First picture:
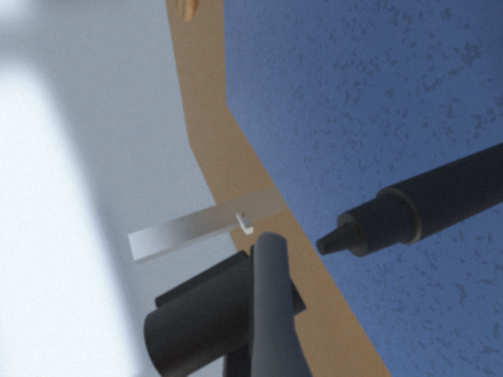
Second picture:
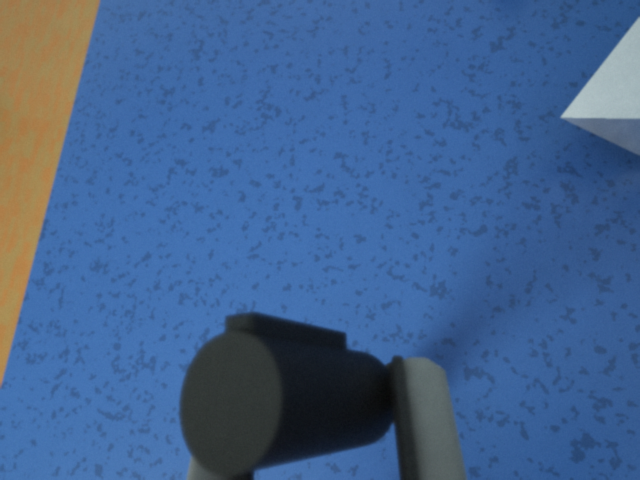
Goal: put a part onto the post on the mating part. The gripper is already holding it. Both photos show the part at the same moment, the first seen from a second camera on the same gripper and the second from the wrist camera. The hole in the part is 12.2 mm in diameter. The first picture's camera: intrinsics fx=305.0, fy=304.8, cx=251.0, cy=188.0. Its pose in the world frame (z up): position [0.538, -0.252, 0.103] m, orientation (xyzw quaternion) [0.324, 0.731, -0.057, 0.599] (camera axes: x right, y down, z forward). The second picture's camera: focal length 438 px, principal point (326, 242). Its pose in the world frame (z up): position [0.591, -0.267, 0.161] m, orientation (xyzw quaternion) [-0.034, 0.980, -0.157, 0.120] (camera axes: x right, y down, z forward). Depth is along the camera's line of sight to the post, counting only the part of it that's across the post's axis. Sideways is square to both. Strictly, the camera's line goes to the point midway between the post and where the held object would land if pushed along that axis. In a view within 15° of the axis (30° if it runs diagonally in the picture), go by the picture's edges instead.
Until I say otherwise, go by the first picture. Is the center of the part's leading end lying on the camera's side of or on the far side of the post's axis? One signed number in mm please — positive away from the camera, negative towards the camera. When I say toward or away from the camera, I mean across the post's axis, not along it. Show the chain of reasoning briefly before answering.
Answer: Leading end at (289, 275), post at (320, 248)
Gap along the axis ≈ 7.1 mm
Pushed straight on, it lands at (316, 263)
Its miss has a component of 9.7 px away from the camera
Scale that way ≈ 1.79 px/mm
Offset = 9.7 / 1.79 = 5.4 mm
Final answer: 5.4
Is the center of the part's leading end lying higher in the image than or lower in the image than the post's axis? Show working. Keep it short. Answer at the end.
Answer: Leading end at (289, 275), post at (320, 248)
Gap along the axis ≈ 7.1 mm
Pushed straight on, it lands at (316, 263)
Its miss has a component of 12.9 px down in the image
Scale that way ≈ 4.74 px/mm
Offset = 12.9 / 4.74 = 2.7 mm
Final answer: lower
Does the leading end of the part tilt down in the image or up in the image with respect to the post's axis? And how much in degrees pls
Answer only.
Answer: up, 6°
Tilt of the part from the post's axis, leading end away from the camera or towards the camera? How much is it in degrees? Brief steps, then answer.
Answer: If it were straight, the part would be seen about 73° from end-on
It's seen about 91° from end-on
Its tail end leans 91 - 73 = 18° away from the camera, so its leading end points towards the camera
Final answer: towards, 18°
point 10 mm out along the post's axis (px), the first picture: (278, 265)
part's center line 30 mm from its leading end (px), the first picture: (169, 342)
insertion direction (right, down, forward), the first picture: [0.91, -0.30, 0.28]
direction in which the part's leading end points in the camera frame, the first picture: [0.87, -0.48, 0.02]
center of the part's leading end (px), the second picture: (356, 397)
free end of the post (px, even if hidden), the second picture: (394, 392)
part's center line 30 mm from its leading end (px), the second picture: (234, 399)
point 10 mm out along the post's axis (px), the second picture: (389, 391)
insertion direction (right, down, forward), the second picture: [0.23, 0.32, 0.92]
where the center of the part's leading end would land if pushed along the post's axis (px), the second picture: (362, 396)
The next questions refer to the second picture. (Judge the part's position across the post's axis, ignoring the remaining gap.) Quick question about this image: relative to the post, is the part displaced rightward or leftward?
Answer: It's displaced leftward.
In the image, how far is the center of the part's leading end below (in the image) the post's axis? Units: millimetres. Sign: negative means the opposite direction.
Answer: 0.8
